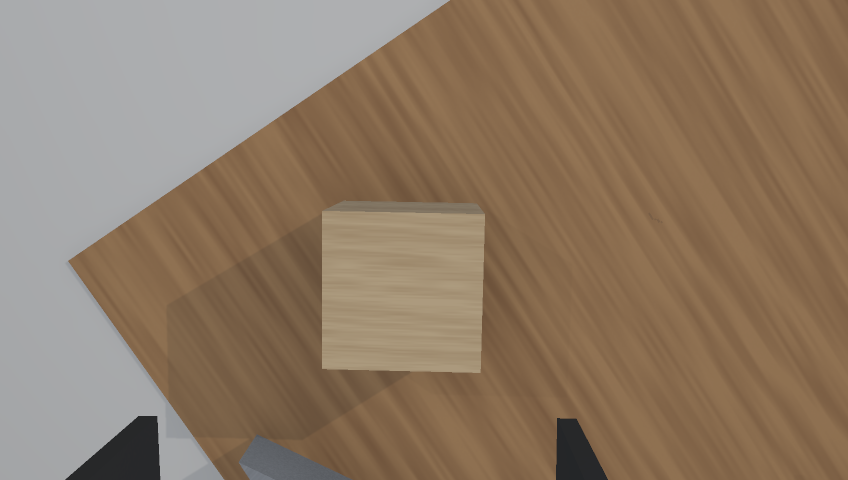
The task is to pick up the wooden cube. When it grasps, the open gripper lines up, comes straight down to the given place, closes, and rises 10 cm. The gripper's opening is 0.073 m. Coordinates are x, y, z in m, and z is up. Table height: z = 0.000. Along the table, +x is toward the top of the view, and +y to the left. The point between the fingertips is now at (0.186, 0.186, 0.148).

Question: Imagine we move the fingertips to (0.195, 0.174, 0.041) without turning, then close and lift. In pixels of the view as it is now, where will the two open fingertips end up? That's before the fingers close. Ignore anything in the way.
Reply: (319, 305) and (540, 305)

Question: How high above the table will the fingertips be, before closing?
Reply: 0.041 m

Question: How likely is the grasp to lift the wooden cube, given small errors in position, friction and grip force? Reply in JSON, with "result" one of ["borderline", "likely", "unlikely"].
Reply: {"result": "likely"}

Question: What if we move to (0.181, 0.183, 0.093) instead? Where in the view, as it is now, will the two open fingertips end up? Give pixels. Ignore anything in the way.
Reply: (251, 398) and (530, 399)

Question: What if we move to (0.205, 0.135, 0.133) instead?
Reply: (433, 349) and (797, 351)
